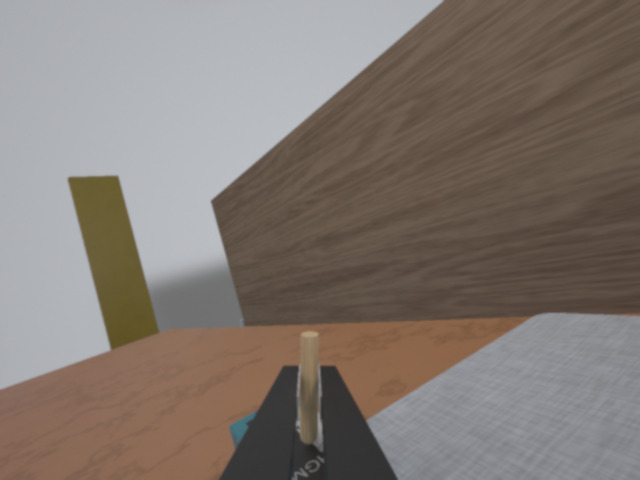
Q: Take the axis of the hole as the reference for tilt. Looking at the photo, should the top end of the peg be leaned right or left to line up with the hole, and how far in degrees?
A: Left, 15.9°

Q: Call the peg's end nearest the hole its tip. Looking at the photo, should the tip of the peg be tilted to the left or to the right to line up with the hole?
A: To the right.

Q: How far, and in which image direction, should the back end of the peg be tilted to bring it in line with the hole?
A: 15.9° to the left

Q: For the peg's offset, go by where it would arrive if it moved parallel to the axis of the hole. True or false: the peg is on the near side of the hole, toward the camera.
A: False

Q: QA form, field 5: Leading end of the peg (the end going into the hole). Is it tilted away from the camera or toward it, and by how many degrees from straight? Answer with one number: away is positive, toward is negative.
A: 6.7°

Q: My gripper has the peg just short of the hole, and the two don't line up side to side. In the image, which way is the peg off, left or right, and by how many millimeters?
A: Left, 5.8 mm

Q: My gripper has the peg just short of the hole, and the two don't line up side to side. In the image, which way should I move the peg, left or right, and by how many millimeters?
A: Right, 5.8 mm
